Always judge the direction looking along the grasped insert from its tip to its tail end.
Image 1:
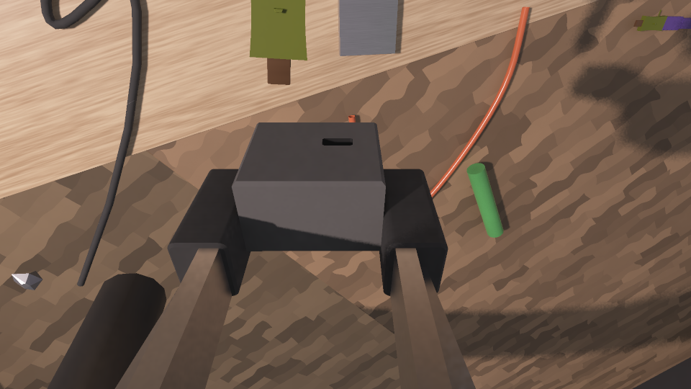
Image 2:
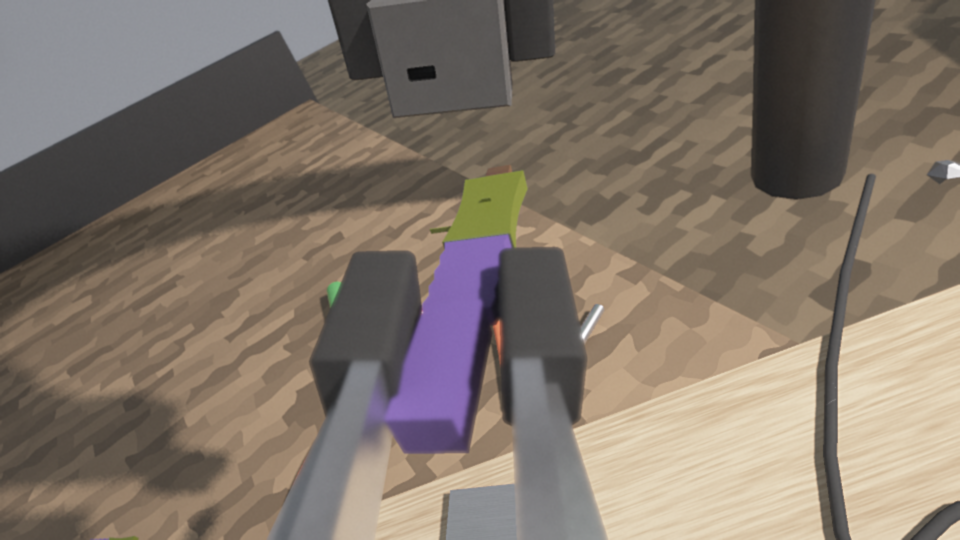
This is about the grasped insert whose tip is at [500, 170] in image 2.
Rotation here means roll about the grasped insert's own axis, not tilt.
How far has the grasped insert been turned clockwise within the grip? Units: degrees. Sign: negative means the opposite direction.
13
